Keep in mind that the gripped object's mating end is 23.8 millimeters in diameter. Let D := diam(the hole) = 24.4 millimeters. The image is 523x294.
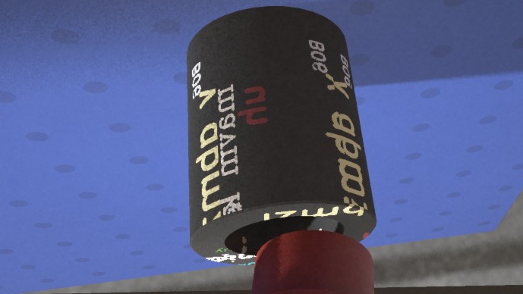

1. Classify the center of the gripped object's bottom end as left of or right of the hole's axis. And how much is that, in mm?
5 mm right

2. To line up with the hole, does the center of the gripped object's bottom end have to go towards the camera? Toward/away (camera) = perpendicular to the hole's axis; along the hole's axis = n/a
Yes

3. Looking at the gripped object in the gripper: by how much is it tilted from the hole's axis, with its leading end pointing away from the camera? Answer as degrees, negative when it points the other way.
17

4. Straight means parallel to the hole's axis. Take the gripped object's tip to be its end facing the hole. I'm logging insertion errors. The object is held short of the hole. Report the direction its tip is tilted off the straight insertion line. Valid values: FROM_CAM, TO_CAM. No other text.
FROM_CAM

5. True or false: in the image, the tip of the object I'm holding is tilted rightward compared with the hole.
True

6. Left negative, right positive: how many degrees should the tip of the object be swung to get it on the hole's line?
-8°

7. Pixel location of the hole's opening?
(285, 237)

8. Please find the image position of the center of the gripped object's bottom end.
(314, 264)

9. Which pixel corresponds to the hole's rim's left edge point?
(224, 245)

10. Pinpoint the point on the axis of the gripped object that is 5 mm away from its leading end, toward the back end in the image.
(313, 287)

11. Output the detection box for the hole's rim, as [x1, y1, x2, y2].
[224, 216, 344, 256]

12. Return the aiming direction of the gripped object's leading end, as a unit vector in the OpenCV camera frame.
[0.00, -0.66, 0.75]

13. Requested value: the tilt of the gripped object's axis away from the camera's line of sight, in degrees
58

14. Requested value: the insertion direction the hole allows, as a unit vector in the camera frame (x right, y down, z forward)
[-0.14, -0.85, 0.51]

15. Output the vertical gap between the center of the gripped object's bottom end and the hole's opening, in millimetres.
6

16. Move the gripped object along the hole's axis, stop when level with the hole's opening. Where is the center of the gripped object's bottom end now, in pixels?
(311, 236)
